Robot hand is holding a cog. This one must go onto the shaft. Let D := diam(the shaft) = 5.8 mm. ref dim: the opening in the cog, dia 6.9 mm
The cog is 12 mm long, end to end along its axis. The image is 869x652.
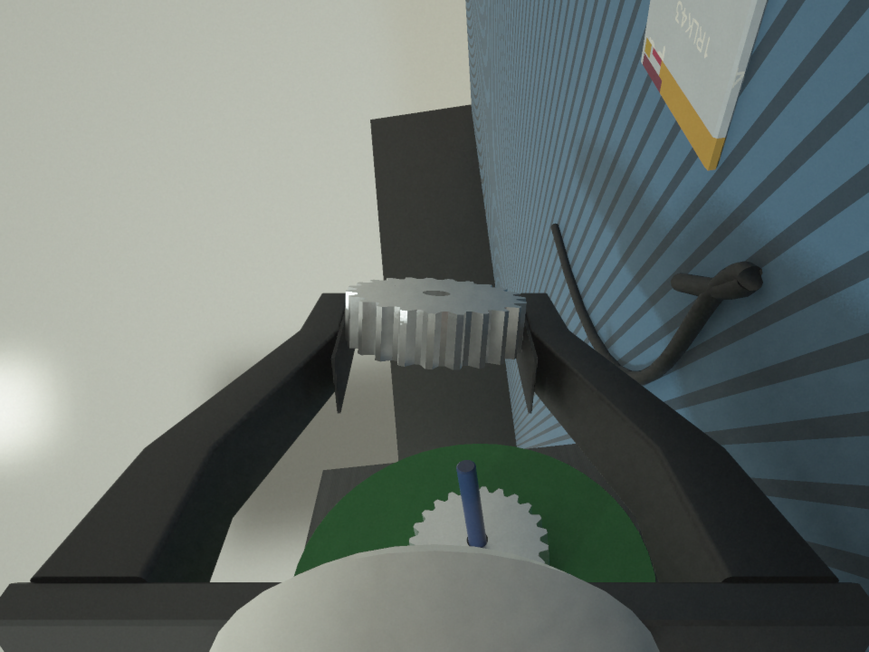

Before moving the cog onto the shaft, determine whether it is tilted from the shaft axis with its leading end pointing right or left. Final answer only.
left

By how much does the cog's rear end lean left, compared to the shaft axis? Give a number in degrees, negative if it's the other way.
-12

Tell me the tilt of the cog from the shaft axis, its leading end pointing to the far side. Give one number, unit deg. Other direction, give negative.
-15

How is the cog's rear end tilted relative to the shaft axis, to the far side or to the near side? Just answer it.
far side

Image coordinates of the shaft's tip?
[465, 465]

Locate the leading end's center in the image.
[433, 341]

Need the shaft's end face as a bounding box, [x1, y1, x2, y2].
[457, 459, 474, 472]

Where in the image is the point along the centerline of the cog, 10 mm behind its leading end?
[435, 302]

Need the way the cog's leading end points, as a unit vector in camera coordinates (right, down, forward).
[-0.06, 0.97, 0.25]

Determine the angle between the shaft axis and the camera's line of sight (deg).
46°

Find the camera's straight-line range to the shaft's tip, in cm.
16.9 cm

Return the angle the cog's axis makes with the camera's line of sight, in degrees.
74°

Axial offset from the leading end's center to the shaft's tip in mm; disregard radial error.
43.4 mm

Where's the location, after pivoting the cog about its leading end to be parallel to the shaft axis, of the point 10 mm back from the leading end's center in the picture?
[427, 306]

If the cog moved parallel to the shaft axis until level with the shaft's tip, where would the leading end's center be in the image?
[454, 464]

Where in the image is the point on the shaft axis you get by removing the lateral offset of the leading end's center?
[446, 341]
